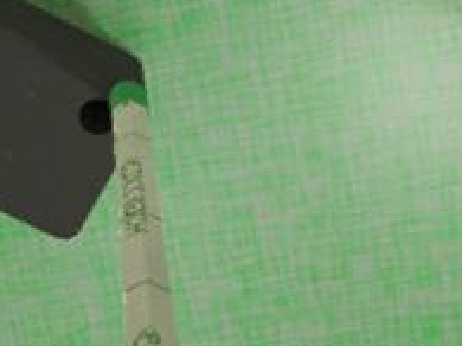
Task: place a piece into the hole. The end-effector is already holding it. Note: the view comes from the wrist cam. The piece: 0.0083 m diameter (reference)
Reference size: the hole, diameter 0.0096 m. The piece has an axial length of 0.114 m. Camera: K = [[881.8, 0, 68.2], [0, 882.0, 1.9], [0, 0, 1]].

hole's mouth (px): (98, 116)
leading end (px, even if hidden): (127, 95)
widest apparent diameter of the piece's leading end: 26 px
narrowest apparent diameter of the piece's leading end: 24 px
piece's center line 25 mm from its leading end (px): (132, 144)
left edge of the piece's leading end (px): (114, 95)
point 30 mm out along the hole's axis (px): (96, 173)
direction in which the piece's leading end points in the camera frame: [0.02, -0.32, 0.95]
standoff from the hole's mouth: 0.3 mm
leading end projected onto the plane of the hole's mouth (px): (127, 94)
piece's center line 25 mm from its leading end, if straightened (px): (130, 138)
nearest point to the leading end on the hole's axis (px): (98, 117)

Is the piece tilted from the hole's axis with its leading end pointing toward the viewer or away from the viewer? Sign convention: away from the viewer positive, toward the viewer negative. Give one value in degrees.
-3.1

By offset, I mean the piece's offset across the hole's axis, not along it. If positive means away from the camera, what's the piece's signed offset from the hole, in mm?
-5.5 mm

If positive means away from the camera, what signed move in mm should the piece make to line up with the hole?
+5.5 mm

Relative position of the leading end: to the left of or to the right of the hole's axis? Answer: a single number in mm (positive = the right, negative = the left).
7.2
